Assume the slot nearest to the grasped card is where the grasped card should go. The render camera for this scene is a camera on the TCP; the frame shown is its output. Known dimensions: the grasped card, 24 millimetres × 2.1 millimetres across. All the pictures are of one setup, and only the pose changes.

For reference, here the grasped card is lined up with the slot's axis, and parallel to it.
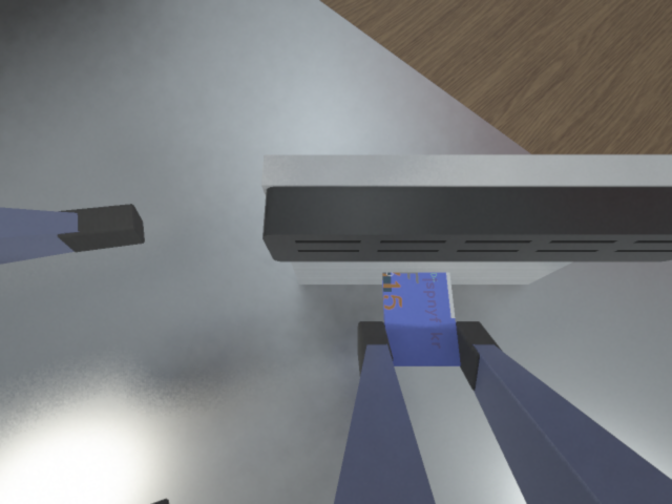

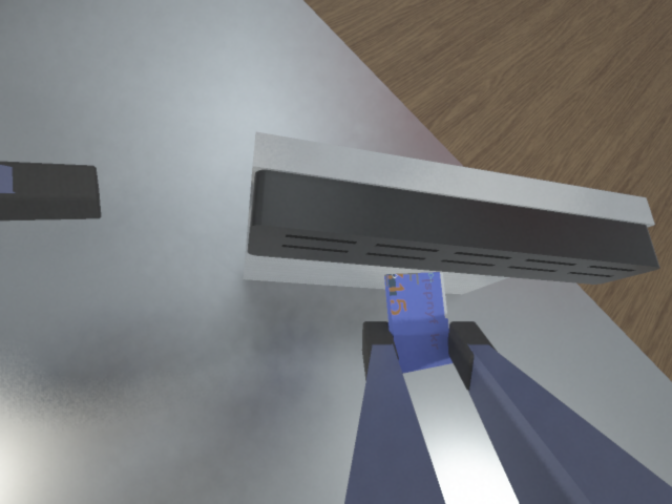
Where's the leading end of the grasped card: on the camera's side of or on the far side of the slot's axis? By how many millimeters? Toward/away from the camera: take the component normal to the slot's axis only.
Camera's side, 0.9 mm
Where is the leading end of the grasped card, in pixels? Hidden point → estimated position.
(414, 273)
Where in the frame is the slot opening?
(407, 248)

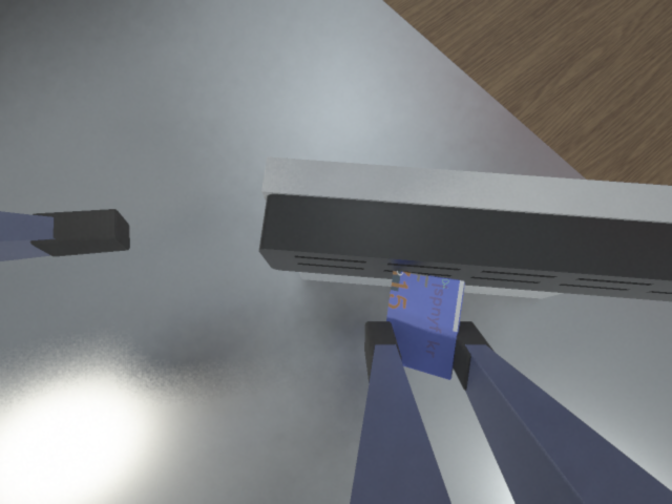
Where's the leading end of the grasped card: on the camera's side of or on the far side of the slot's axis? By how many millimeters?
Far side, 1.3 mm
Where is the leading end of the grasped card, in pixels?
(427, 275)
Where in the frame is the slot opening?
(423, 266)
